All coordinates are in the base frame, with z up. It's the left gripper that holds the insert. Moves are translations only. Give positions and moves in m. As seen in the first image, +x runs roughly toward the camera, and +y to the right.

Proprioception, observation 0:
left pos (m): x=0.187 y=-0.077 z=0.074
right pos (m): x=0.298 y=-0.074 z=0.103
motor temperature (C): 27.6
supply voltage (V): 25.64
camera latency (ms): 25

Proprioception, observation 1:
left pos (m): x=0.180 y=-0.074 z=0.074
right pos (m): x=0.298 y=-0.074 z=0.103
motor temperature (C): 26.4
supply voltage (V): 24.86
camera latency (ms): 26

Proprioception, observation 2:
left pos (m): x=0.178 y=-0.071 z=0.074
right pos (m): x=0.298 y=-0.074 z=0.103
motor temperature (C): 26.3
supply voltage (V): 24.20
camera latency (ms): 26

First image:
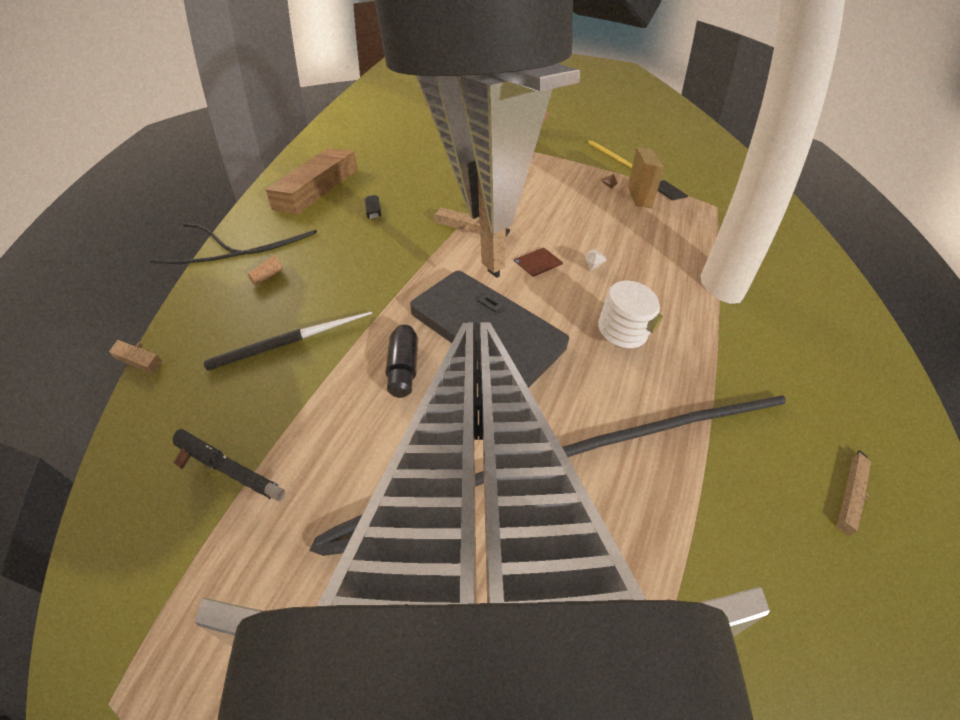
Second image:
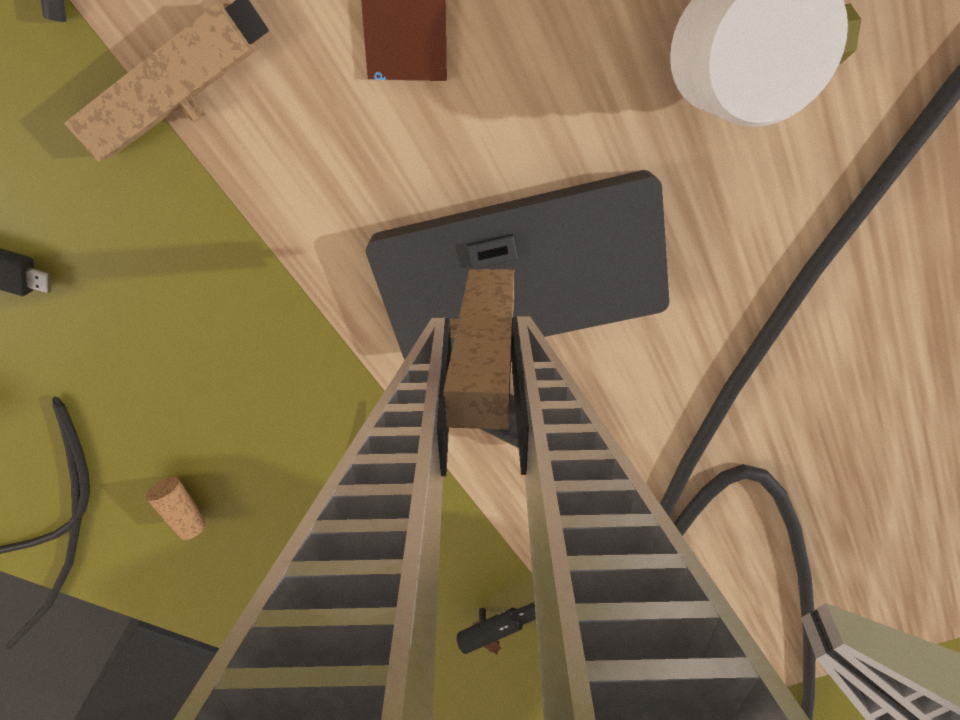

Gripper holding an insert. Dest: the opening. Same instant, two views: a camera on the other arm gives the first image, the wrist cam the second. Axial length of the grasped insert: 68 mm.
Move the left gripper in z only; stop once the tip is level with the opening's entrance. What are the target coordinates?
x=0.178 y=-0.071 z=0.051
